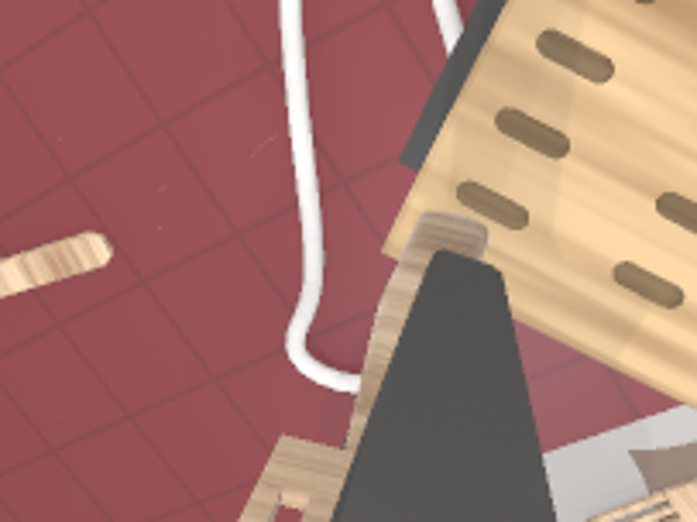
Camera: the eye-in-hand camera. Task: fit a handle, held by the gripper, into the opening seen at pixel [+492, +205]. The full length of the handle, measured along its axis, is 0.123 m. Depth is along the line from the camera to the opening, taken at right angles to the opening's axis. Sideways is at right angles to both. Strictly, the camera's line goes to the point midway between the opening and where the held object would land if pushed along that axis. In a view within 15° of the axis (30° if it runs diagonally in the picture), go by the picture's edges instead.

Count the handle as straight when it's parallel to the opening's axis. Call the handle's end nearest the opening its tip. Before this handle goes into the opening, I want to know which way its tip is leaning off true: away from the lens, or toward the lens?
Away from the lens
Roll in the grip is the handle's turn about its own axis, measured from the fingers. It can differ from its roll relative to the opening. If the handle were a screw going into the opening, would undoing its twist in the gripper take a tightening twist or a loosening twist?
It would take a tightening twist of 13 degrees.
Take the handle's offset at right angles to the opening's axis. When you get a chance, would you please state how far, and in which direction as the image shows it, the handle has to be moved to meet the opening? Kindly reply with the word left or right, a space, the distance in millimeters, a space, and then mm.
right 4 mm
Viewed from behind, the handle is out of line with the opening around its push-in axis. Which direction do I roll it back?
Clockwise
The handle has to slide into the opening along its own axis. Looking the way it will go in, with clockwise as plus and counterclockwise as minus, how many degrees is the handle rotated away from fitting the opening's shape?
-13°
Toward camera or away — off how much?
3 mm away from the camera.
